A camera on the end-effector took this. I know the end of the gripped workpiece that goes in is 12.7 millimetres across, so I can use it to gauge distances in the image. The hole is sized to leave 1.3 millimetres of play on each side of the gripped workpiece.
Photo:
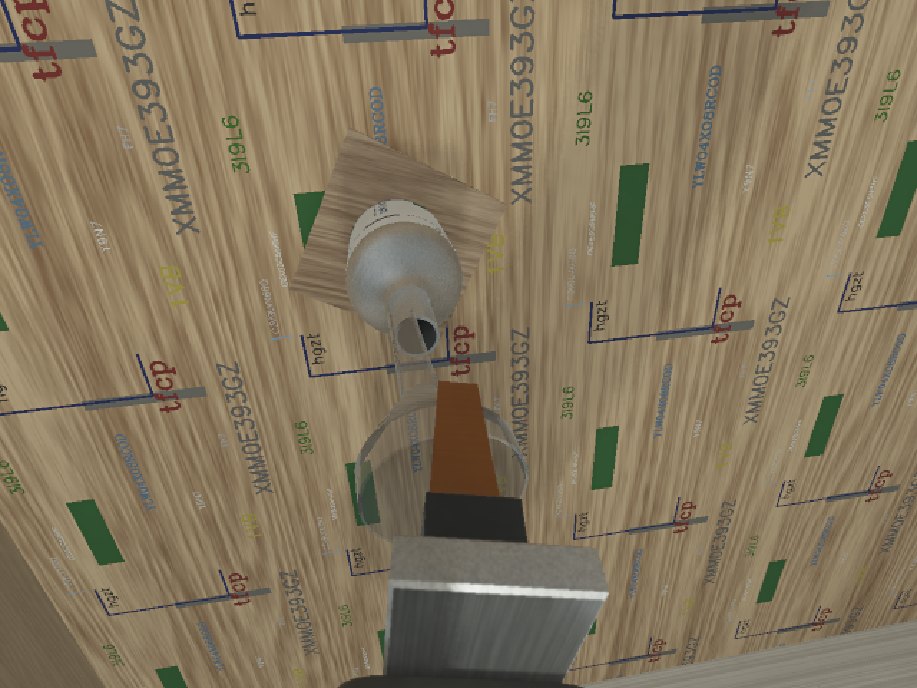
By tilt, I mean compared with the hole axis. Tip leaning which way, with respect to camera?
Toward the camera.
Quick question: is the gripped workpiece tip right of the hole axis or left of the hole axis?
left
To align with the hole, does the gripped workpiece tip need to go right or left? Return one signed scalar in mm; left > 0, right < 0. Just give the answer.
-4
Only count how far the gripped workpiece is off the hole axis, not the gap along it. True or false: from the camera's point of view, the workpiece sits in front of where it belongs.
True
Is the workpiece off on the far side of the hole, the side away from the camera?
No
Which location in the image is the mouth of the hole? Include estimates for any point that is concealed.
[417, 336]
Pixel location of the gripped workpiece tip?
[401, 315]
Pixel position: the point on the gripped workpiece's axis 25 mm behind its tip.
[410, 353]
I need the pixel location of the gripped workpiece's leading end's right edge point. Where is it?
[414, 312]
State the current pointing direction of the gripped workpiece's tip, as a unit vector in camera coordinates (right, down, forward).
[-0.20, -0.58, 0.79]
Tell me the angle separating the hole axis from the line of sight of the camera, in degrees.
26
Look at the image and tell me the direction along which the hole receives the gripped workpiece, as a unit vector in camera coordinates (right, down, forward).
[-0.14, -0.44, 0.89]
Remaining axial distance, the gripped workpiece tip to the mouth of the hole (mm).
1 mm
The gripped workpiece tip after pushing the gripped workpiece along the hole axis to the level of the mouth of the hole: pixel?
[400, 314]
